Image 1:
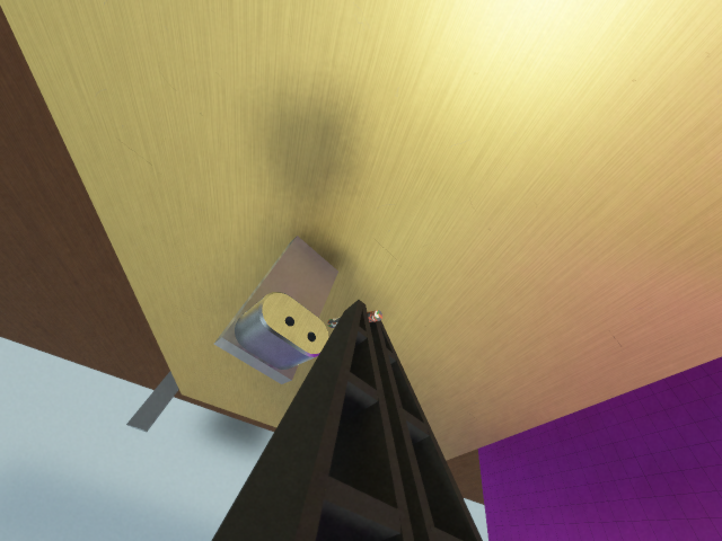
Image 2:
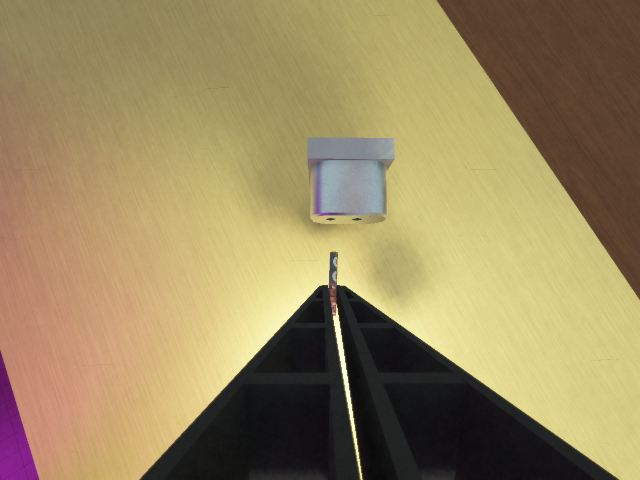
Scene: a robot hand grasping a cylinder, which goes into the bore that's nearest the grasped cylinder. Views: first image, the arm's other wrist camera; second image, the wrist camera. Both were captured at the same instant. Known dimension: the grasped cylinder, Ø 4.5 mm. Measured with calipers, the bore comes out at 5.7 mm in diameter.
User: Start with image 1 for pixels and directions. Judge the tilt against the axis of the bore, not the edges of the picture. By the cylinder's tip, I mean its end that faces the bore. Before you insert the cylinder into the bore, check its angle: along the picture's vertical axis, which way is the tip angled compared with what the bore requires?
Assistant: Up

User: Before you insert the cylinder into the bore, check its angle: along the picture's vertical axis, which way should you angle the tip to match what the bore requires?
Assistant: Down

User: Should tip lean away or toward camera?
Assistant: toward
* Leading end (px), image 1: (331, 323)
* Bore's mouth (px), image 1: (311, 336)
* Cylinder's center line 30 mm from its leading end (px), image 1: (371, 316)
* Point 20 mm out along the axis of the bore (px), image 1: (333, 325)
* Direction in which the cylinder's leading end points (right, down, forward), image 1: [-0.65, 0.25, 0.72]
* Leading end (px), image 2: (333, 252)
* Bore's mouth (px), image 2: (330, 219)
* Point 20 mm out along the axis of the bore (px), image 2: (330, 253)
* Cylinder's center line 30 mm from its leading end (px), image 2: (332, 306)
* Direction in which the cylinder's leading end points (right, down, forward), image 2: [0.06, -0.92, 0.38]
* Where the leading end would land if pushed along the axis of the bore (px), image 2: (333, 219)
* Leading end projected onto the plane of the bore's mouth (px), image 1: (309, 335)
